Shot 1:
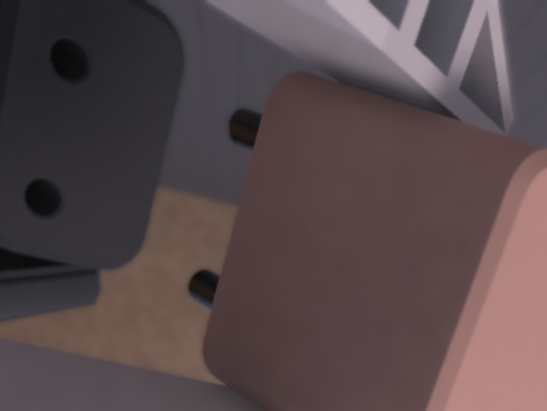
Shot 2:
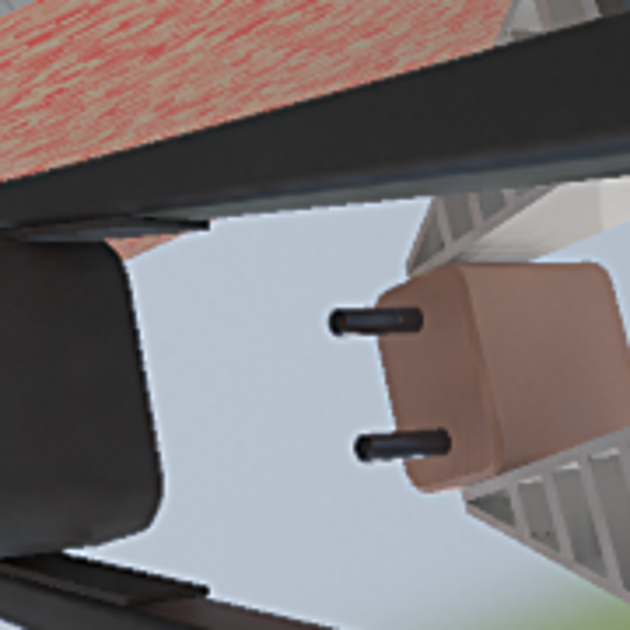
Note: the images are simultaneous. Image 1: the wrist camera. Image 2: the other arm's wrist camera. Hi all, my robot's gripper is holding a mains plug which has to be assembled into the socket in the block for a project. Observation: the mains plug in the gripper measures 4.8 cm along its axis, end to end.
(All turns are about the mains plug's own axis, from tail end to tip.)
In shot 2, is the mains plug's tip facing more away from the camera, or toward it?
Toward

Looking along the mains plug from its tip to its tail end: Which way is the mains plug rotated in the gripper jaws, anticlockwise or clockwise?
Clockwise

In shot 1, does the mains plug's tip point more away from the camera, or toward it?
Away
